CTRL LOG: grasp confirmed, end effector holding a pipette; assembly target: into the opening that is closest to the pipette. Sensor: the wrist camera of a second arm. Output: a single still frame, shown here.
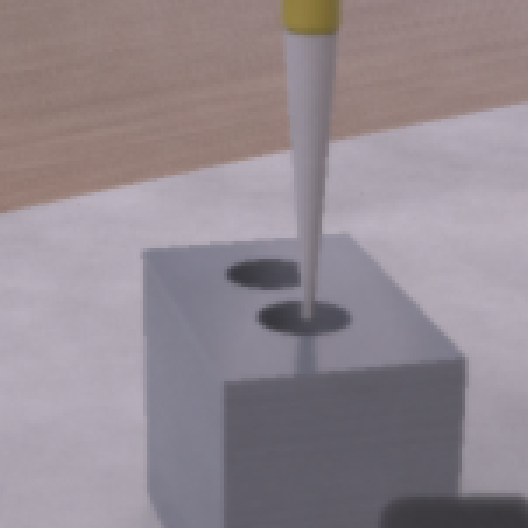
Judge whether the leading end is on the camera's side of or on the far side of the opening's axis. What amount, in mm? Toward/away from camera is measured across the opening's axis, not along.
0.3 mm to the camera's side

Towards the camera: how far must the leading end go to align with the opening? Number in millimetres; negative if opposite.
-0.3

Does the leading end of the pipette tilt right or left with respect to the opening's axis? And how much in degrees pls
0°

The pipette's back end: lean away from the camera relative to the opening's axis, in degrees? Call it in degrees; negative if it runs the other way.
0
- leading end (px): [307, 317]
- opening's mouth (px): [304, 317]
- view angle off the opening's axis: 69°
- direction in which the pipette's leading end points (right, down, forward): [0.02, 0.90, 0.44]

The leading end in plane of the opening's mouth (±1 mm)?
yes
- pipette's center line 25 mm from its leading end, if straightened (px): [309, 175]
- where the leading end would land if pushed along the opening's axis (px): [307, 318]
